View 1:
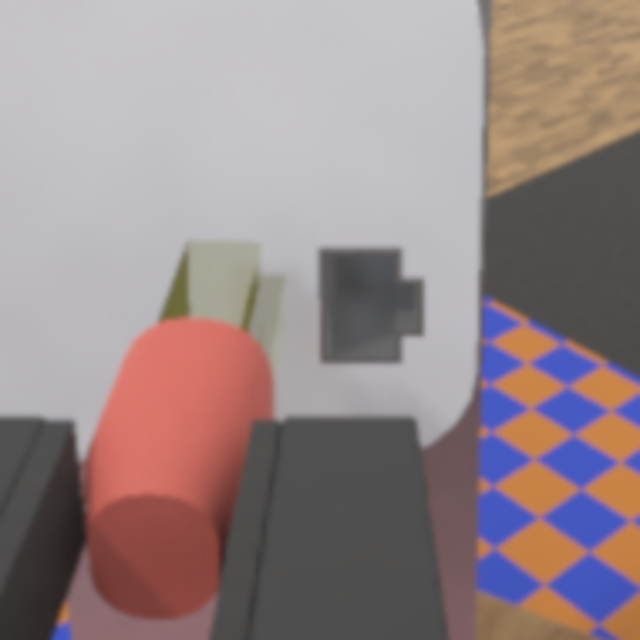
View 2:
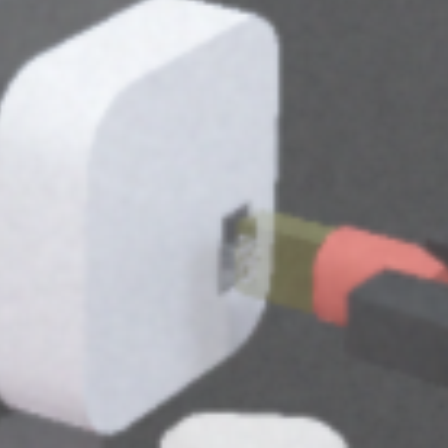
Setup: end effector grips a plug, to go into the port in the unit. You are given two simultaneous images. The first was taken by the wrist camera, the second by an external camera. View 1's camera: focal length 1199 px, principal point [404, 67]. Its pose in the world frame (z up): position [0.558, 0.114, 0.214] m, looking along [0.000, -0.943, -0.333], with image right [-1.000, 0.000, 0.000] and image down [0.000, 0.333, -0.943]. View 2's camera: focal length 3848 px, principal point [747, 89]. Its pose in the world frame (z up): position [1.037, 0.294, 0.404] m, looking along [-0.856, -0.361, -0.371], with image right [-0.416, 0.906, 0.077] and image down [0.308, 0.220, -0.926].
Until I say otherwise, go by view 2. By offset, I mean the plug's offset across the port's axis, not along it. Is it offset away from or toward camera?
Toward
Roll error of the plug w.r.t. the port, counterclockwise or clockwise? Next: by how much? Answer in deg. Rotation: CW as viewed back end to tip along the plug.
clockwise, 2°
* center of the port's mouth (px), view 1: [360, 307]
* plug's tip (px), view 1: [225, 296]
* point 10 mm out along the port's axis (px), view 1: [356, 363]
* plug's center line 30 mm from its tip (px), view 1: [163, 522]
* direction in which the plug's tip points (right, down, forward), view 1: [0.00, -0.33, 0.94]
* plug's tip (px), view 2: [246, 249]
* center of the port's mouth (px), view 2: [234, 248]
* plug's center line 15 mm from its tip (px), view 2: [331, 272]
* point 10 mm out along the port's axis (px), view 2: [289, 263]
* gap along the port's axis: 9.3 mm
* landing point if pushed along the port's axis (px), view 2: [194, 235]
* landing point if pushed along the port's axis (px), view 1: [239, 248]
